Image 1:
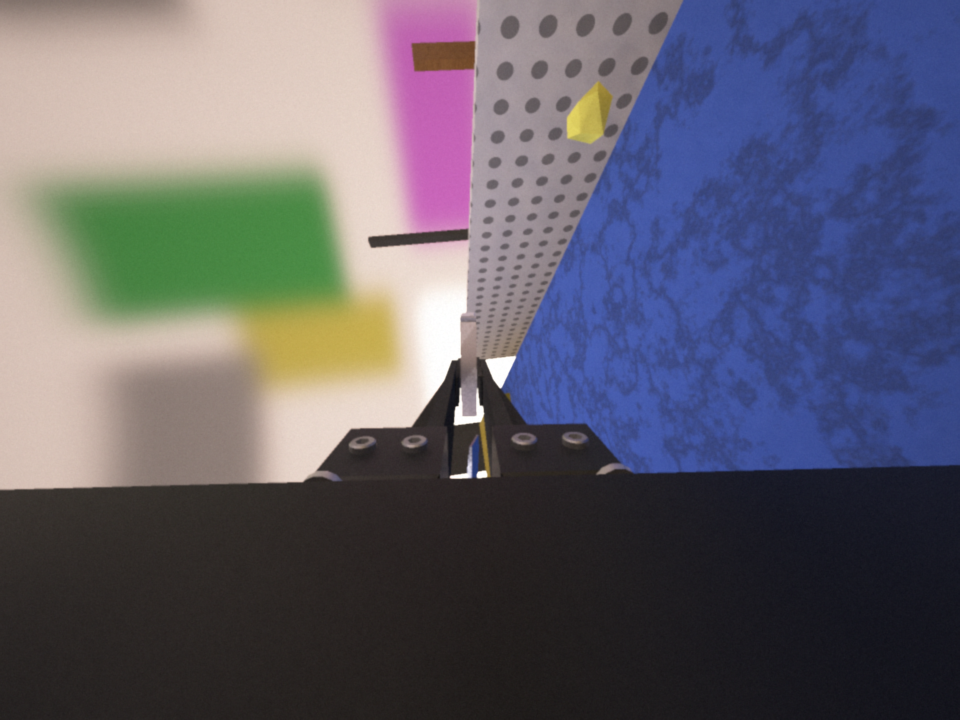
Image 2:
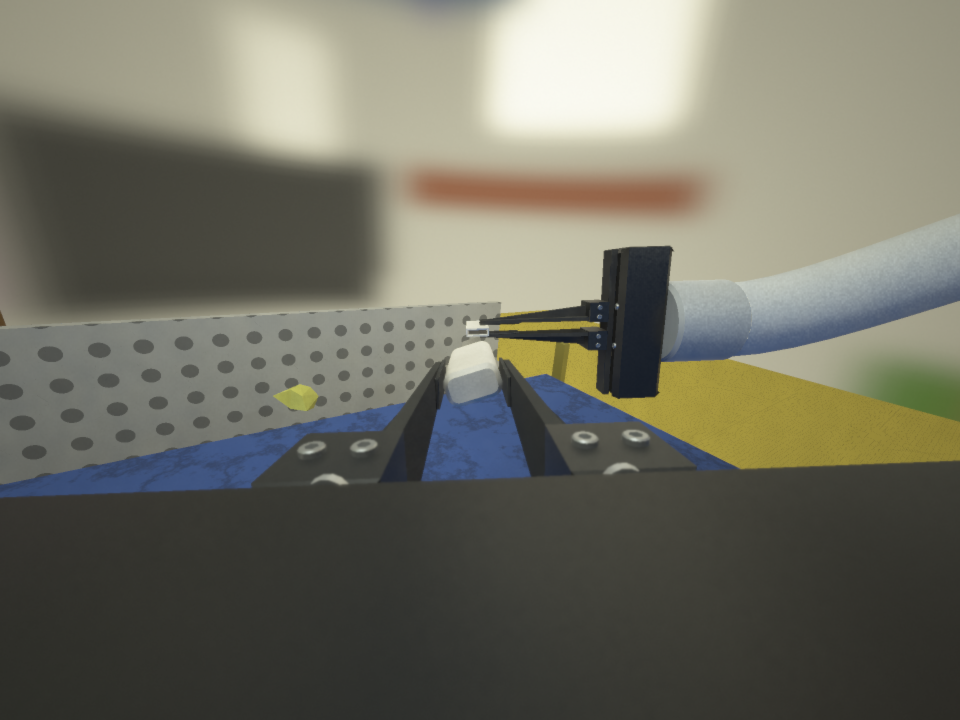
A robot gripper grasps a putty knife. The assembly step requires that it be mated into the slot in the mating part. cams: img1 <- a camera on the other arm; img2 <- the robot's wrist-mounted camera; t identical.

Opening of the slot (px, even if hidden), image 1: (469, 409)
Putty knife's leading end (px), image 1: (474, 440)
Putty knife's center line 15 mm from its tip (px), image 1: (473, 467)
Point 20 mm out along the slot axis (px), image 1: (469, 447)
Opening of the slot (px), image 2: (477, 332)
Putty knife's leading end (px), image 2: (471, 339)
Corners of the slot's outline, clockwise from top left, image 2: (468, 330), (486, 330), (486, 334), (468, 334)
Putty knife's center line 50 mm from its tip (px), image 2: (471, 350)
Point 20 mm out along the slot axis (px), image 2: (478, 336)
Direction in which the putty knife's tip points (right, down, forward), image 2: [-0.02, -0.19, 0.98]
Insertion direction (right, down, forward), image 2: [-0.02, -0.24, 0.97]
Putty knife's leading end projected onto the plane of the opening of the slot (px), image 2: (471, 335)
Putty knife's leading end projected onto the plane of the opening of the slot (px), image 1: (473, 405)
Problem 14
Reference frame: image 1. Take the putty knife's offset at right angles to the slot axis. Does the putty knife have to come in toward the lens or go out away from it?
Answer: in
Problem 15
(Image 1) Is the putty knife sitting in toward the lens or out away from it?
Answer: out
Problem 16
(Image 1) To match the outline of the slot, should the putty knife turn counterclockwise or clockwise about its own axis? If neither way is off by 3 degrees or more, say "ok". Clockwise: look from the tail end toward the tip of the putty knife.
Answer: Clockwise
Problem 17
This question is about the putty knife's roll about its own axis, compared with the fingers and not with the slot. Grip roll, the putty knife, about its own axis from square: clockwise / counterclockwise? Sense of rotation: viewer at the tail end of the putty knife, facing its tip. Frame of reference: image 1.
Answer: Counterclockwise
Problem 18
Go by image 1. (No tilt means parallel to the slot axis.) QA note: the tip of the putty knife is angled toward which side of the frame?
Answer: Right
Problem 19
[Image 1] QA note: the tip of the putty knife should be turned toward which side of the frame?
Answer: Left
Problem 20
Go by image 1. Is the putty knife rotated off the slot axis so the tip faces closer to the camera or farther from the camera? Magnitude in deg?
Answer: 0 degrees
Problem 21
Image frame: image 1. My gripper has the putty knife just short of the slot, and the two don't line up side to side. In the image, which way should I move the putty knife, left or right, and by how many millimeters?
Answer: Left, 2.2 mm
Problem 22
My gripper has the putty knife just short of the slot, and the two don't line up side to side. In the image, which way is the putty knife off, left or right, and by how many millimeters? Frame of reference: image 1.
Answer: Right, 2.2 mm
